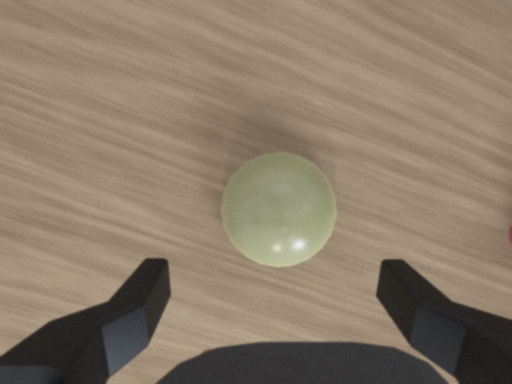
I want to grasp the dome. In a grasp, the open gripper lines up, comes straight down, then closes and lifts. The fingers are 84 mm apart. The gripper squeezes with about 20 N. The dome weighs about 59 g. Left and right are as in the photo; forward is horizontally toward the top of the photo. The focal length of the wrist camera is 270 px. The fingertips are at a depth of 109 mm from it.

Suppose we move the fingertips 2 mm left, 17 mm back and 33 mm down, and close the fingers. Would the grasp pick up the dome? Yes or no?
No

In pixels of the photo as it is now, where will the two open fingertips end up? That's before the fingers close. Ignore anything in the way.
(186, 270) and (343, 271)

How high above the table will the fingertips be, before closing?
37 mm
